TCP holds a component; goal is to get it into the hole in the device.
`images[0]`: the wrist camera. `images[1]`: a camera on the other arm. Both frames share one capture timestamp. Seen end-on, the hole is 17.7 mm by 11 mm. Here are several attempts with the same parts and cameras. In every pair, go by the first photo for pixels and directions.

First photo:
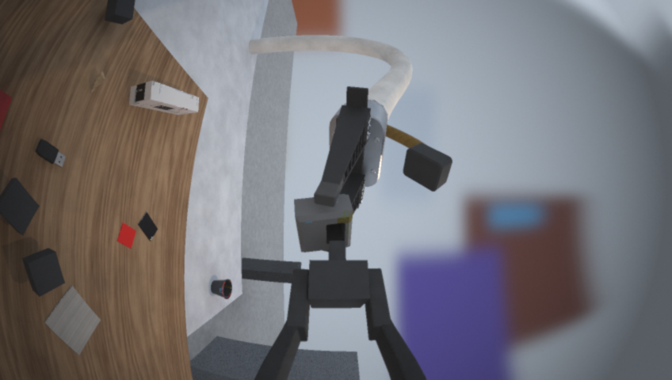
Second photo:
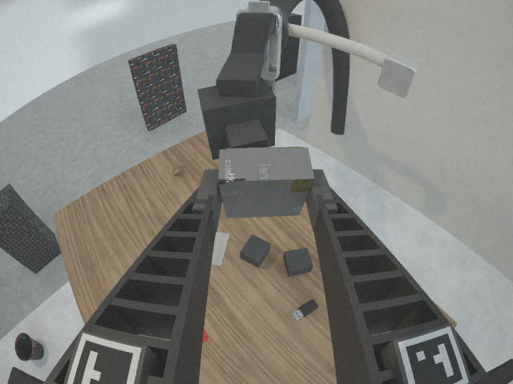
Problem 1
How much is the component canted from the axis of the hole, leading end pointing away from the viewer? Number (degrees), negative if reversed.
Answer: -13

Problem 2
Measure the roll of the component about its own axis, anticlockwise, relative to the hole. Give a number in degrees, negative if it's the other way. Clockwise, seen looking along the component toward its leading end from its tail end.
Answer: -1

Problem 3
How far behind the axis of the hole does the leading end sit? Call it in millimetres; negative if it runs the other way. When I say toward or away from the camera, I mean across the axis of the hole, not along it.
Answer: 5.9

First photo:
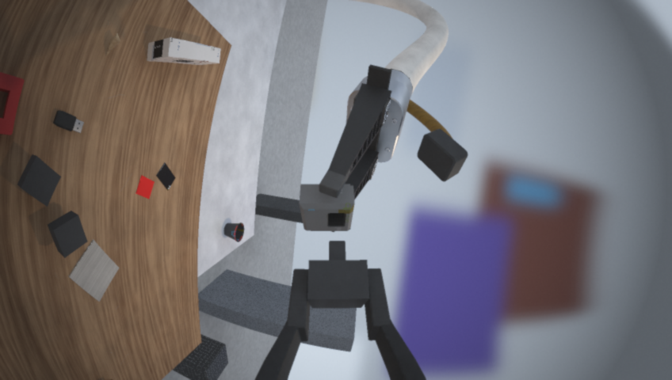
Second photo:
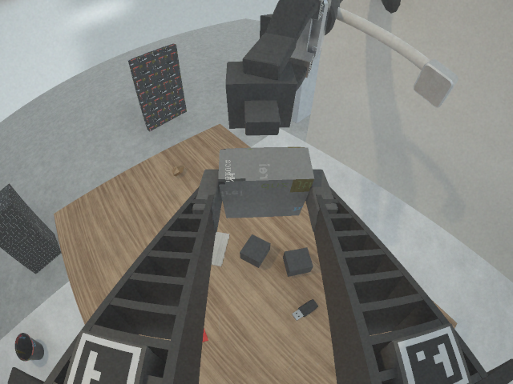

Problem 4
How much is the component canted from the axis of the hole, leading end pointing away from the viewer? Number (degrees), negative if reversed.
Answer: 0

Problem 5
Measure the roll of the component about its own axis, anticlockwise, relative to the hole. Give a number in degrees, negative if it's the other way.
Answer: 0

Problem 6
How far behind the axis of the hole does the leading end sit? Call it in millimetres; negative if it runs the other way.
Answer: 0.0

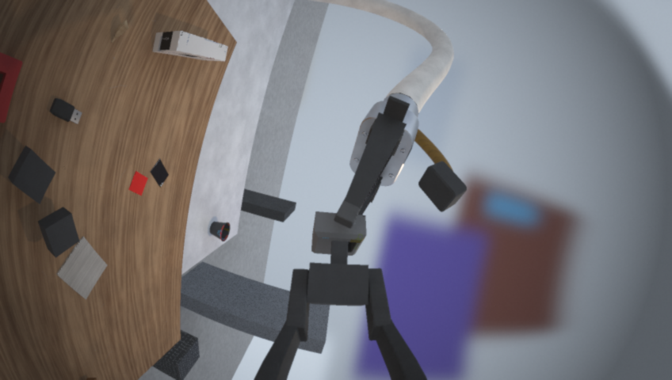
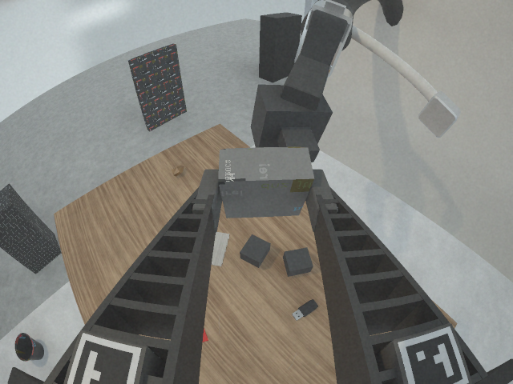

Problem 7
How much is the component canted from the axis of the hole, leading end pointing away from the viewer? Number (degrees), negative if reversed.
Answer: -7

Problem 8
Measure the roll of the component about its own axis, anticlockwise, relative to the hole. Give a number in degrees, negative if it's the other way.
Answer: 7

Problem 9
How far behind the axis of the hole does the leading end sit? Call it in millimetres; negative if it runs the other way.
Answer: -19.4
